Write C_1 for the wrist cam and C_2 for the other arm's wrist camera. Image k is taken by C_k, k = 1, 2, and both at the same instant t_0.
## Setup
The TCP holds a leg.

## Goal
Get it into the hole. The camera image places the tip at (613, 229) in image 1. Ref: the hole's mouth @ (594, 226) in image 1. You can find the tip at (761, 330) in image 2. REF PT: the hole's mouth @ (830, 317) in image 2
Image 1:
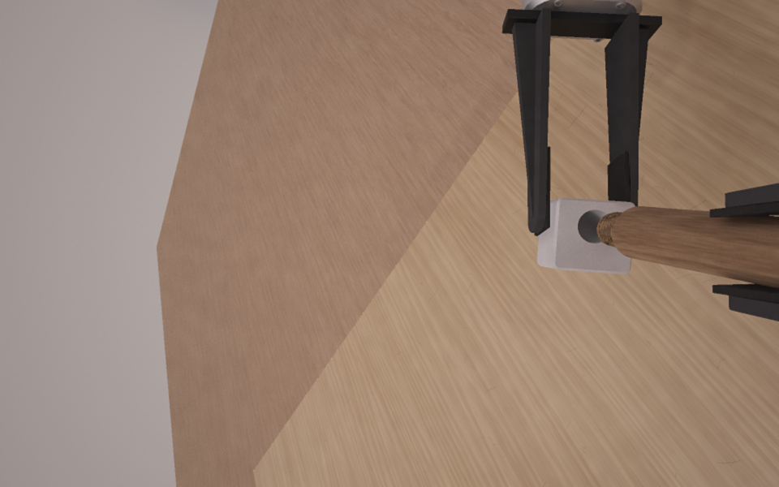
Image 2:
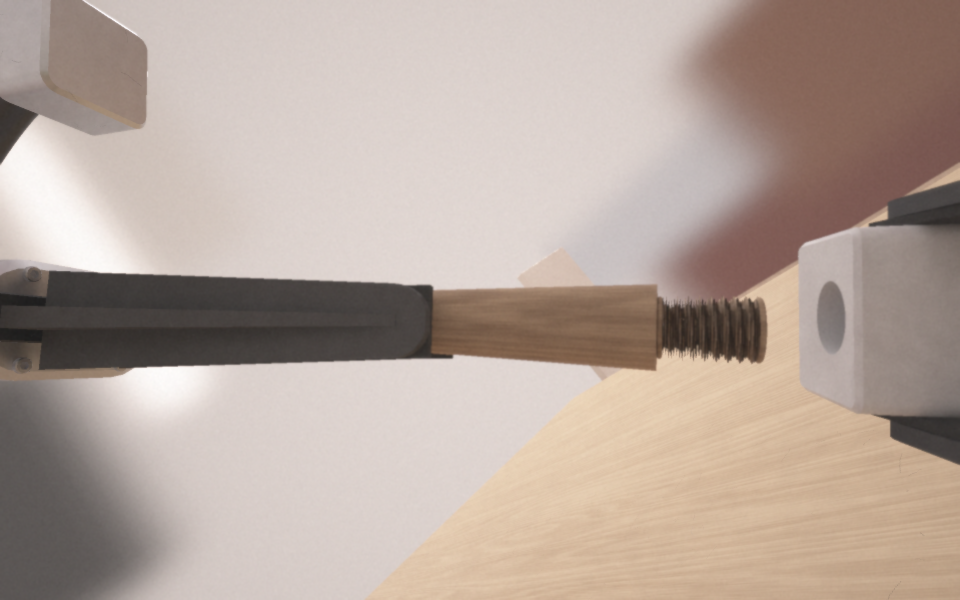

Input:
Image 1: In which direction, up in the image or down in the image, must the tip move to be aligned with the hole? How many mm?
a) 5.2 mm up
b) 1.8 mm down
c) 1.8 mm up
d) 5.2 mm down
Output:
c

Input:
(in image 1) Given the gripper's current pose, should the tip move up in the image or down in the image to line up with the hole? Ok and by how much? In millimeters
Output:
Up, 1.8 mm

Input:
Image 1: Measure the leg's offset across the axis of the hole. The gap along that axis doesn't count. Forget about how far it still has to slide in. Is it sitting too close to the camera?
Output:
No

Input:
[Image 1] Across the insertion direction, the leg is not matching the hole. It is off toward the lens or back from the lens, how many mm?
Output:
Back from the lens, 2.8 mm.

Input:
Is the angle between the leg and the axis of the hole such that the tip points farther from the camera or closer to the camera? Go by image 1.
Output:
Farther

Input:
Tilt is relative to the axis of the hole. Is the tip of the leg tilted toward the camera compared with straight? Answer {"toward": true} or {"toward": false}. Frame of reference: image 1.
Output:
{"toward": false}

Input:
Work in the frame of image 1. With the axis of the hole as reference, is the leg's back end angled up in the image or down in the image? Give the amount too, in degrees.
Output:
Down, 5°

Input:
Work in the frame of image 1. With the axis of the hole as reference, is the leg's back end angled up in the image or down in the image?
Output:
Down
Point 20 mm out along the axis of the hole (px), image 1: (614, 225)
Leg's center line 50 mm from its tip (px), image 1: (678, 238)
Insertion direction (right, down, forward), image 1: [0.05, -0.01, 1.00]
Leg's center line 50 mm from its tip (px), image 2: (548, 324)
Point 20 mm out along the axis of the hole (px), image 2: (732, 317)
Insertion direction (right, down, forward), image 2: [0.97, -0.01, -0.25]
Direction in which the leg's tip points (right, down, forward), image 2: [0.94, 0.01, -0.33]
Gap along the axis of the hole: 13.6 mm
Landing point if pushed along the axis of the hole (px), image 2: (828, 330)
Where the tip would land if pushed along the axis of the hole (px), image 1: (600, 229)

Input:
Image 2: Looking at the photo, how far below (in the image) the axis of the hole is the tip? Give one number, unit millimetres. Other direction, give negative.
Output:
2.9

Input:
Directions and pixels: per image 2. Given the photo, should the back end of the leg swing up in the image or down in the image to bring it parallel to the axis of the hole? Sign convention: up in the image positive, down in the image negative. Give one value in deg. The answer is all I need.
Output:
-1
